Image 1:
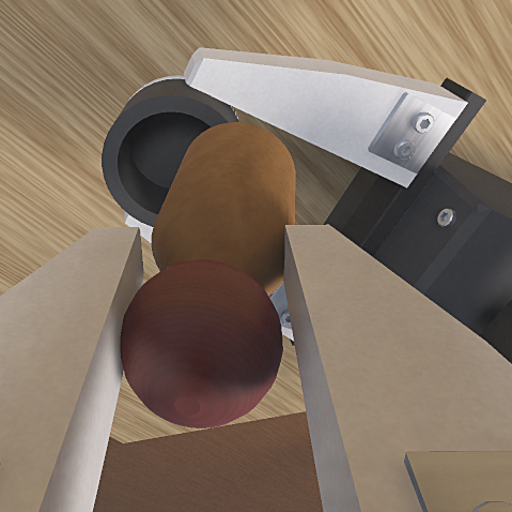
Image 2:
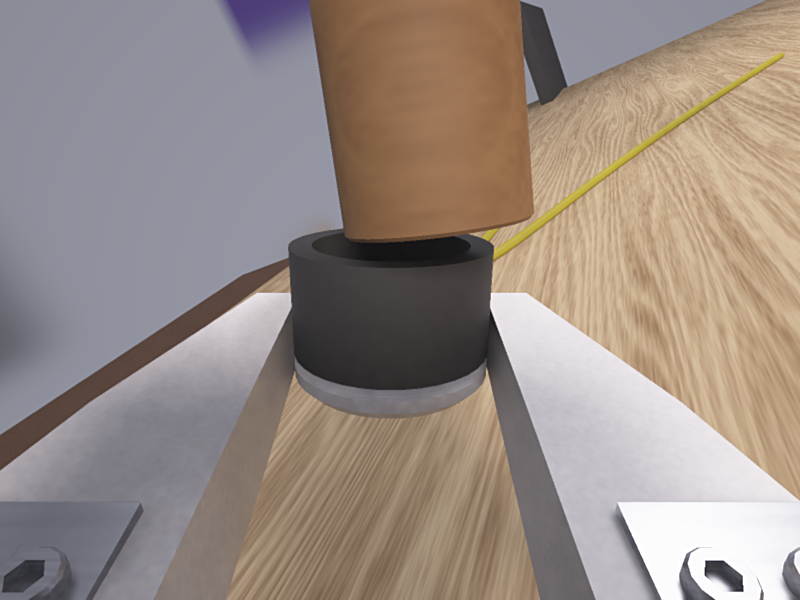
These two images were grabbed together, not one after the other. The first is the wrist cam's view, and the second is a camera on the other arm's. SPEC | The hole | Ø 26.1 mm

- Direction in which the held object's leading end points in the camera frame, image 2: [0.13, 0.97, 0.23]
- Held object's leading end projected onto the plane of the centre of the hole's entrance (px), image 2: (437,262)
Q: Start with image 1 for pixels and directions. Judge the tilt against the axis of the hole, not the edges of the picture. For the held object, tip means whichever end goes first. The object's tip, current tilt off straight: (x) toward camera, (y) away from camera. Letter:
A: x
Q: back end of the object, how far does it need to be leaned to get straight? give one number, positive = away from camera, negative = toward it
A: -6°
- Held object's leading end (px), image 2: (438,226)
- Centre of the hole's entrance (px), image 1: (173,166)
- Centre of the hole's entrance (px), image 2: (391,243)
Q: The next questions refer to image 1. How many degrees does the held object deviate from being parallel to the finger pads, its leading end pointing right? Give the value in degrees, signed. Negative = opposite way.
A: 7
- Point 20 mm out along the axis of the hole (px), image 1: (165,201)
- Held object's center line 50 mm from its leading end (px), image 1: (204,327)
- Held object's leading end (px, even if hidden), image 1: (238,175)
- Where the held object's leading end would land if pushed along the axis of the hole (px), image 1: (237,167)
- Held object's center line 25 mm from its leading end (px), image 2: (416,28)
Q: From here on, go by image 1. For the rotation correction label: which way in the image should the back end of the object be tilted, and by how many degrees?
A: Right, 7°
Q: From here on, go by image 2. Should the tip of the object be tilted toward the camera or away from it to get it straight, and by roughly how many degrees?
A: Away from the camera, 4°
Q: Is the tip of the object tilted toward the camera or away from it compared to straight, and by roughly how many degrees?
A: Toward the camera, 4°
